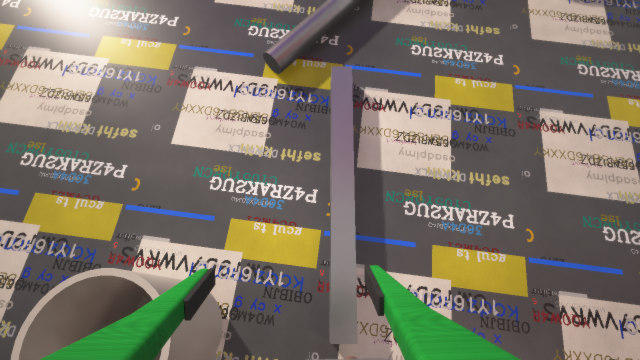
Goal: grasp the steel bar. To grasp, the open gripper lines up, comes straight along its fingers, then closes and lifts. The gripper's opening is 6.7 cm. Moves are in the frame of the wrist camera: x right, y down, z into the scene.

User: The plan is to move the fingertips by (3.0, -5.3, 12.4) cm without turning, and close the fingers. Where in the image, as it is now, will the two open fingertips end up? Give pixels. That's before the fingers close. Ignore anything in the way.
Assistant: (298, 168) and (380, 167)

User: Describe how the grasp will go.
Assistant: It's held firmly, and lifts cleanly.
